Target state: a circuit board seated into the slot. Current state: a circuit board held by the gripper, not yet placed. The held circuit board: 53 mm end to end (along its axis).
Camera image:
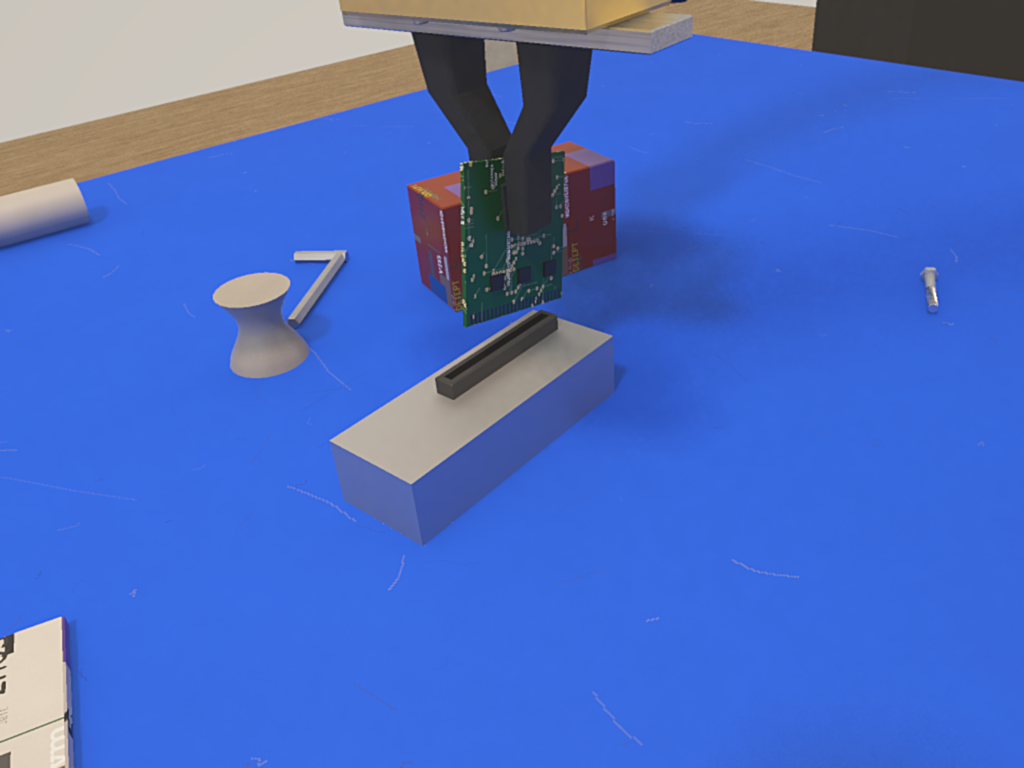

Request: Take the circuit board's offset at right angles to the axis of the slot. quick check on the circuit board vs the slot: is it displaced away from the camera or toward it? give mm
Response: away from the camera, 2.3 mm
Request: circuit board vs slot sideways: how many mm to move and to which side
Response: 6.8 mm, left
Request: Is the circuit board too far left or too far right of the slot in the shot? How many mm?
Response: Right, 6.8 mm
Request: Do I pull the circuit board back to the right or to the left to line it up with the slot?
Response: left
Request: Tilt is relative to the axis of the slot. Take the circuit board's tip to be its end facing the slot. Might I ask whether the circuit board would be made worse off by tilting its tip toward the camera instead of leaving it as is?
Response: Yes
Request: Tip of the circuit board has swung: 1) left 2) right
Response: 1
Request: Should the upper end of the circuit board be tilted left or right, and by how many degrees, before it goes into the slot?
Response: Left, 5.4 degrees
